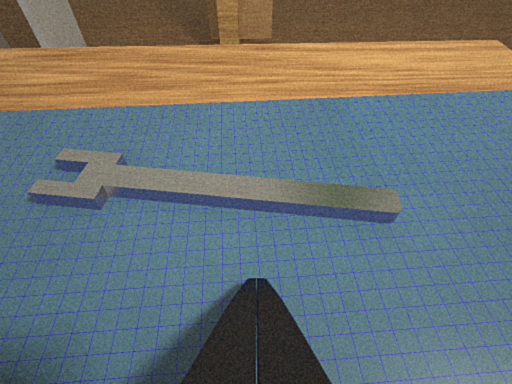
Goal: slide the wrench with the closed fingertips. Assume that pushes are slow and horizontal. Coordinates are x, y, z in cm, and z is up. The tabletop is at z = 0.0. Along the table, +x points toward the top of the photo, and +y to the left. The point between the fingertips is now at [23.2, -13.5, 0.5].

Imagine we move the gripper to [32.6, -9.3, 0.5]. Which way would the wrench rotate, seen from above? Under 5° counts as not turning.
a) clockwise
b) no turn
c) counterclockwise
c

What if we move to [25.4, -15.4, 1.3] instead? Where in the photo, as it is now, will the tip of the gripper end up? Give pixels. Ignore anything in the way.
[300, 228]

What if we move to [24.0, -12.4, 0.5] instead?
[231, 264]

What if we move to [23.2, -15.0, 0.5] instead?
[293, 282]
